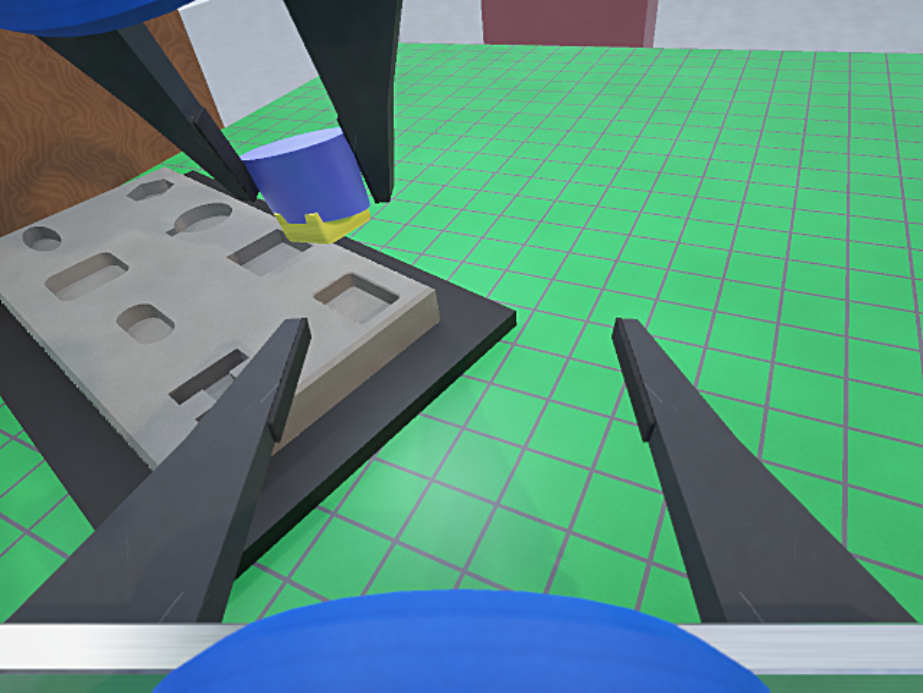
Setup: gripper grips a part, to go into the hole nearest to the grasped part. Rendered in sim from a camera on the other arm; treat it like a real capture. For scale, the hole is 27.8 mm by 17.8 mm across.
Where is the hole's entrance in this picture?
(355, 295)
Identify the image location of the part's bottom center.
(329, 230)
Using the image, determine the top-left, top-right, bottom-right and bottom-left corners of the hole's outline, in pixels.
(311, 295), (348, 270), (400, 296), (362, 324)
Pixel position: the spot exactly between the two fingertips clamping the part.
(316, 195)
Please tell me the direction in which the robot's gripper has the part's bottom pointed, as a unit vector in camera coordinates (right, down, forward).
[0.32, 0.80, 0.50]
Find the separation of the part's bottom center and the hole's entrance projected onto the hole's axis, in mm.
26.1 mm
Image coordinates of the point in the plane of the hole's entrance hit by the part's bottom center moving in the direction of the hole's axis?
(349, 295)
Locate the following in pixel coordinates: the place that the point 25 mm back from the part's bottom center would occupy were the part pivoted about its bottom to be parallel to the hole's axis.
(306, 154)
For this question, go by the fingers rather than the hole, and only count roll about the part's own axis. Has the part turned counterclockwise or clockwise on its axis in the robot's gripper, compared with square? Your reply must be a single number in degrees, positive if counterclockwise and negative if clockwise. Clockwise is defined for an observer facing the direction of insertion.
-30
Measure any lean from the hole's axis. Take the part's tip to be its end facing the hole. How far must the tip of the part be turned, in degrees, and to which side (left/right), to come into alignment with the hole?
9 degrees, left
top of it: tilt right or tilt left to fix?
right
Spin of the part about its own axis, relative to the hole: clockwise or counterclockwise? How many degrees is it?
clockwise, 1°
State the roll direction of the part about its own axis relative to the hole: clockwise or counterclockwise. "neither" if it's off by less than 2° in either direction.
neither
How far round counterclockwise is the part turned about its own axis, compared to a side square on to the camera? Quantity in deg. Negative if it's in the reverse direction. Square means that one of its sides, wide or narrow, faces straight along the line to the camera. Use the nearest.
27
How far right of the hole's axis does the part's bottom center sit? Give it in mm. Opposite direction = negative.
-2.0
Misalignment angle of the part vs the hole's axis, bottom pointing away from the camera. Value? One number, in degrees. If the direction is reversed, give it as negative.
-14
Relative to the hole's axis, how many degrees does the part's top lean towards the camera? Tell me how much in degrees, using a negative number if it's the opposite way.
-14
